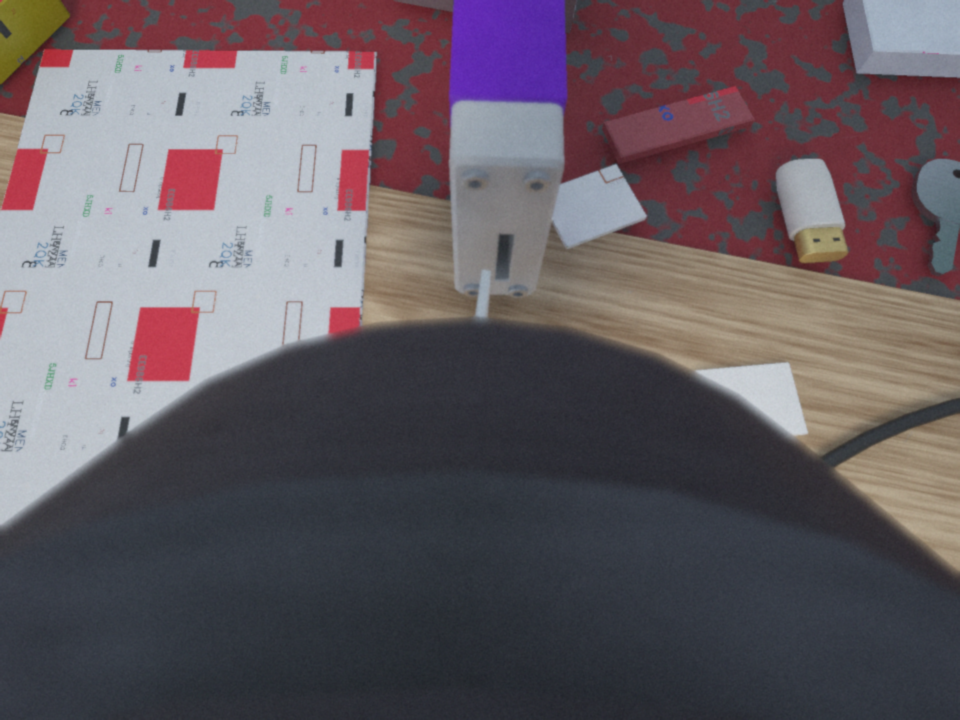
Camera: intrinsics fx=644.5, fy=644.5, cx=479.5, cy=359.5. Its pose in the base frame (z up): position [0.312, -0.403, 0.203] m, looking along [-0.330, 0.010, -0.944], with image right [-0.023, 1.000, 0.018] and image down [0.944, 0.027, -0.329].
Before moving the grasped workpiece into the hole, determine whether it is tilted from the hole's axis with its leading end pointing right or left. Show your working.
Leading end at (485, 291)
10 mm back along its center line: (480, 327)
If it were straight, that would be at (484, 328)
The difference has a component of 4.2 px left
At about 4.0 px/mm, that's 4.2 / 4.0 = 1.0 mm
Its back end leans asin(1.0 / 10) = 6° that way, so its leading end points right
Answer: right

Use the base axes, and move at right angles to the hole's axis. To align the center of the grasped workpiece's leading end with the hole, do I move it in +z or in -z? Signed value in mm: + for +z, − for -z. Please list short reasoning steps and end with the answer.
Move right ≈ 4.8 mm, along [0.00, 1.00, 0.03]
Move away from the camera ≈ 5.2 mm, along [0.00, 0.03, -1.00]
z: 4.8 × 0.03 + 5.2 × -1.0 = -5.1 mm
Answer: -5.1

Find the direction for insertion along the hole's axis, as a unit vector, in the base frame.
[-1.00, 0.00, 0.00]

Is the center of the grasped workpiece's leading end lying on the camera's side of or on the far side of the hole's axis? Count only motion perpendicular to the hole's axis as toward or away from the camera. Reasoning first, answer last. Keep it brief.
Leading end at (485, 291), hole at (504, 259)
Gap along the axis ≈ 12.1 mm
Pushed straight in, it lands at (486, 249)
Its miss has a component of 9.4 px towards the camera
Scale that way ≈ 1.83 px/mm
Offset = 9.4 / 1.83 = 5.1 mm
Answer: camera's side

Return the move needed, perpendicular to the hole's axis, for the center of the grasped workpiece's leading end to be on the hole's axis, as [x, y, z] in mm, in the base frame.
[0.0, 4.9, -5.0]

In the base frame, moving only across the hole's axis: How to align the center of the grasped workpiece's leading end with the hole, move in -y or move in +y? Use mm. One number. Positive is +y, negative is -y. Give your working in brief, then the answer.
Move right ≈ 4.8 mm, along [0.00, 1.00, 0.03]
Move away from the camera ≈ 5.2 mm, along [0.00, 0.03, -1.00]
y: 4.8 × 1.0 + 5.2 × 0.03 = 5.0 mm
Answer: 5.0

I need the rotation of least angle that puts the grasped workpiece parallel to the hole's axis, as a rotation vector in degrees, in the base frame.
[0, 0, 6]

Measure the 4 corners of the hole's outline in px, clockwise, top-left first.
(498, 234), (514, 234), (508, 280), (494, 280)

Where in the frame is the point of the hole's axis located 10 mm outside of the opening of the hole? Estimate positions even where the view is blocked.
(503, 293)

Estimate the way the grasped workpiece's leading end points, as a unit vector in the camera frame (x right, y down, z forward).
[0.13, -0.93, 0.33]

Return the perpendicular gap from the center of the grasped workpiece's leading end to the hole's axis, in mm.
7.0 mm
